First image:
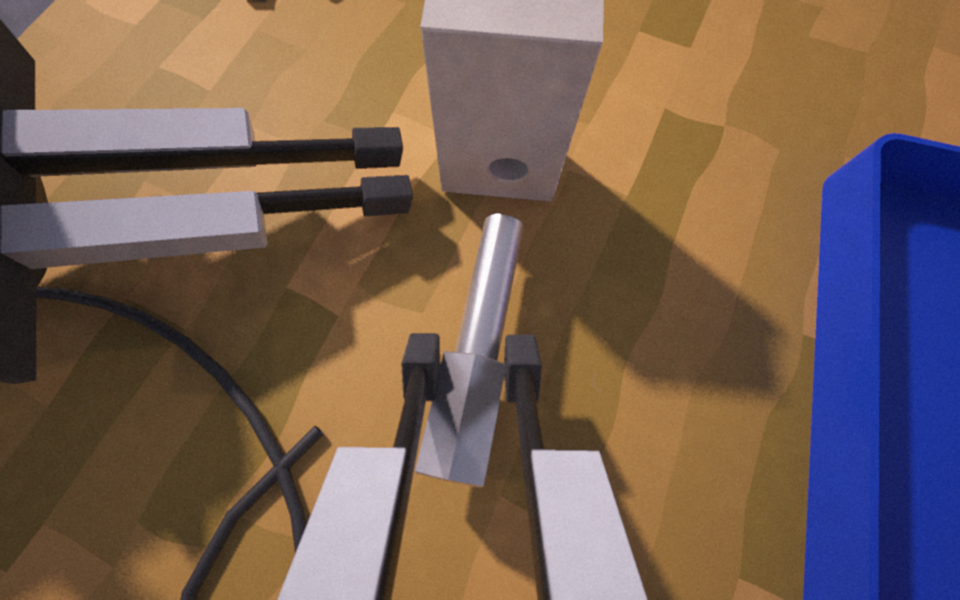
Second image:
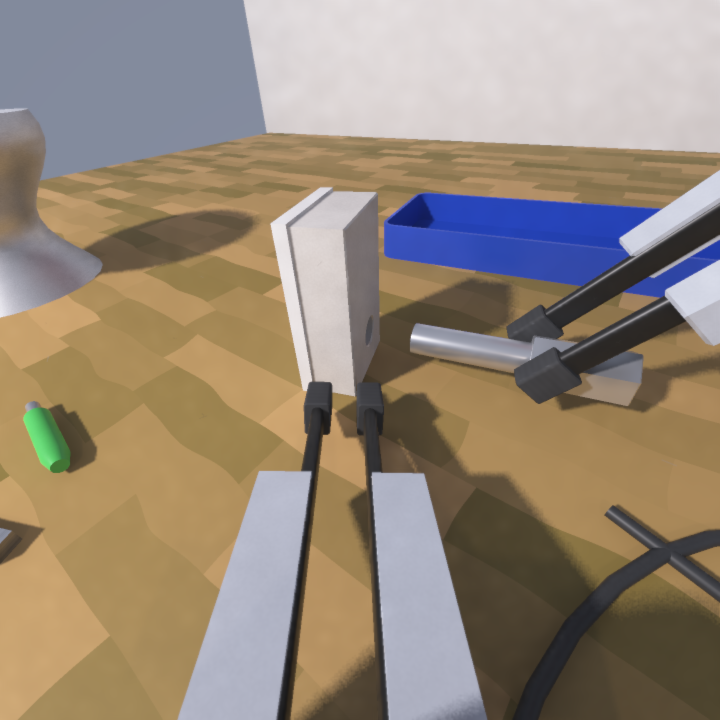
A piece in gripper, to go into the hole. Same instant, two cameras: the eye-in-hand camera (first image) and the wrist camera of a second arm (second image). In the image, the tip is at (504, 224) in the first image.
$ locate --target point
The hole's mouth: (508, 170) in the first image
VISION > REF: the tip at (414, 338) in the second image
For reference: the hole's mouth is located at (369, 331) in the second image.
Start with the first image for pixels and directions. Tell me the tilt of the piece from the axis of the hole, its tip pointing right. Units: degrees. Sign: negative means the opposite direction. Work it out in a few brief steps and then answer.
Tip at (504, 224)
50 mm back along its center line: (474, 362)
If it were straight, that would be at (491, 365)
The difference has a component of 17.0 px left
At about 3.12 px/mm, that's 17.0 / 3.12 = 5.4 mm
Its back end leans asin(5.4 / 50) = 6° that way, so its tip points right
Answer: 6
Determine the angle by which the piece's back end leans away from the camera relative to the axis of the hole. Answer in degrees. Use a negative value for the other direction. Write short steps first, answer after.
Tip at (504, 224)
50 mm back along its center line: (474, 362)
If it were straight, that would be at (491, 365)
The difference has a component of 0.5 px closer to the camera
At about 0.53 px/mm, that's 0.5 / 0.53 = 0.9 mm
Its back end leans asin(0.9 / 50) = 1° that way, so its tip points farther from the camera
Answer: -1
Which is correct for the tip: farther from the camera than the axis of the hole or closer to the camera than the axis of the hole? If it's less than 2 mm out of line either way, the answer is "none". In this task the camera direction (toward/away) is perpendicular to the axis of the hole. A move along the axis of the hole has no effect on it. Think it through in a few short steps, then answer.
The first image: tip at (504, 224), hole at (508, 170)
The second image: tip at (414, 338), hole at (369, 331)
Let g be the gap along the axis, d the offset away from the first image's camera, and s the offset to the right in the first image
s ≈ 0.2 mm
In the first image it looks 18.4 mm out along the axis: 0.84 g + 0.54 d = 18.4
In the second image it looks 0.5 mm across the axis (down is positive): 0.8 d - 0.6 s = 0.5
Solving: g = 21.4 mm, d = 0.8 mm
Answer: none
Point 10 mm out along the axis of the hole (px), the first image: (506, 195)
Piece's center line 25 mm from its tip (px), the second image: (468, 348)
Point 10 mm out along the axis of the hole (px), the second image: (390, 333)
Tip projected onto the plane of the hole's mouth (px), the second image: (370, 332)
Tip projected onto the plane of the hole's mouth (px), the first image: (508, 172)
